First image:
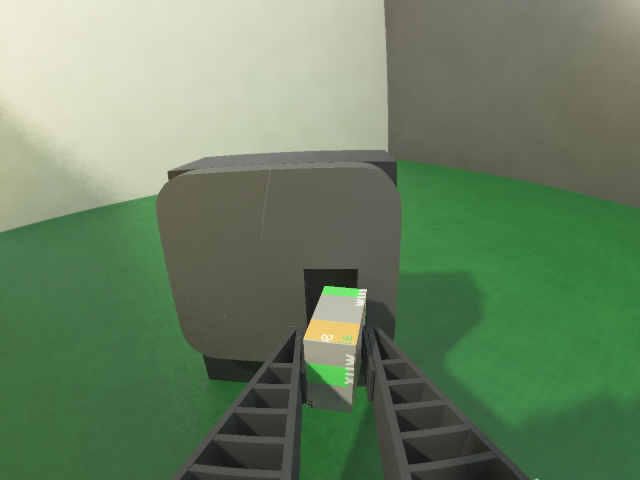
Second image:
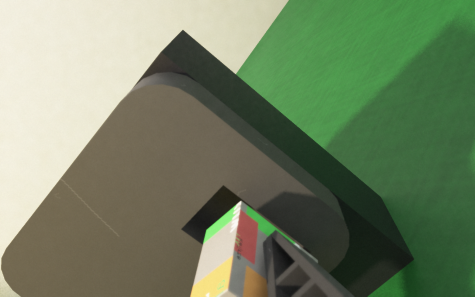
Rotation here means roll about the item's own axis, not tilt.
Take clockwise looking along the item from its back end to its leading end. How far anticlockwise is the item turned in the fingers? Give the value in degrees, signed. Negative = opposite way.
-0.8

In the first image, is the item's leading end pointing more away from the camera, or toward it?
away
